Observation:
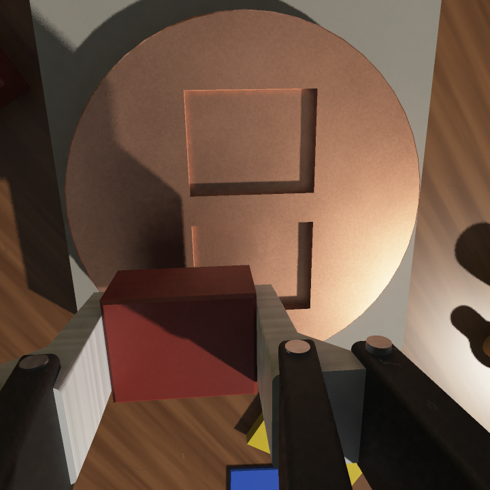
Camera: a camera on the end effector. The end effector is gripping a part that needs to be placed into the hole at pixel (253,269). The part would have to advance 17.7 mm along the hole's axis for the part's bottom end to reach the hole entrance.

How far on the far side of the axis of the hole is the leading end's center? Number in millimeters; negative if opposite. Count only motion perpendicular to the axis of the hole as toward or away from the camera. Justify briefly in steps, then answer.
Leading end at (187,312), hole at (253,269)
Gap along the axis ≈ 17.7 mm
Pushed straight in, it lands at (190,287)
Its miss has a component of 14.2 px away from the camera
Scale that way ≈ 2.83 px/mm
Offset = 14.2 / 2.83 = 5.0 mm
=> 5.0
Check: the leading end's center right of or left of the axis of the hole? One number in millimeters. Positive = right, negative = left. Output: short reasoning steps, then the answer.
Leading end at (187,312), hole at (253,269)
Gap along the axis ≈ 17.7 mm
Pushed straight in, it lands at (190,287)
Its miss has a component of 63.8 px left
Scale that way ≈ 3.05 px/mm
Offset = 63.8 / 3.05 = 20.9 mm
=> -20.9
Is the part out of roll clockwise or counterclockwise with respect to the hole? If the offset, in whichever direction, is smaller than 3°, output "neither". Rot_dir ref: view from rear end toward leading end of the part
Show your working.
Across its leading end, its midline runs from (127,315) to (246,309)
Matched to the hole, that would run from (127,315) to (246,309)
So it's rolled about 0°
=> neither
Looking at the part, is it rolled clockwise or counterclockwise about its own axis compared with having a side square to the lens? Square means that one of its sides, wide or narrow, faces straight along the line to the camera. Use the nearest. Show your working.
Across its leading end, its midline runs from (127,315) to (246,309)
Square to the camera, that would run from (126,305) to (246,318)
So it's rolled about 10° counterclockwise
=> counterclockwise
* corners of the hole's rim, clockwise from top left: (191,226), (313,221), (310,308), (196,314)
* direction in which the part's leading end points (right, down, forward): [-0.08, -0.30, 0.95]
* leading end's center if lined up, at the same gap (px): (259,291)
